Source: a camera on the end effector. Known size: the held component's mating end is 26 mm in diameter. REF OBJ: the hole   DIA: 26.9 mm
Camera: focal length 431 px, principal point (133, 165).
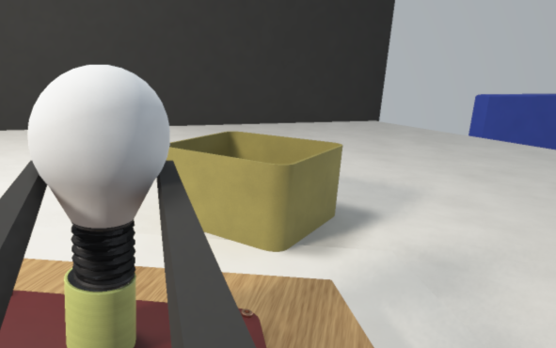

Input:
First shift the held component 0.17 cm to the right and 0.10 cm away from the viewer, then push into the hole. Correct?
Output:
Not yet. That move goes the wrong way. Move the held component 0.17 cm to the left and 0.10 cm away from the viewer. Then push it straight in.
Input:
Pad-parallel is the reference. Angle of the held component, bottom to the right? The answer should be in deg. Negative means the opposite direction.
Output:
+1
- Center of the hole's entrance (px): (100, 275)
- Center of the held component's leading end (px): (104, 275)
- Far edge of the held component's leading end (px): (104, 261)
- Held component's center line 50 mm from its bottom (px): (100, 155)
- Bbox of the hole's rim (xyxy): [67, 260, 133, 291]
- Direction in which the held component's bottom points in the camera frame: [0.01, 0.97, 0.25]
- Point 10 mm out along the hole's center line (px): (100, 252)
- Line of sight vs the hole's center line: 63°
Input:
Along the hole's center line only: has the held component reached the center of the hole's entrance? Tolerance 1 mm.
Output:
Yes
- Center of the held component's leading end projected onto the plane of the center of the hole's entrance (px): (104, 276)
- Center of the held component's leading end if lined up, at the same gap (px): (100, 274)
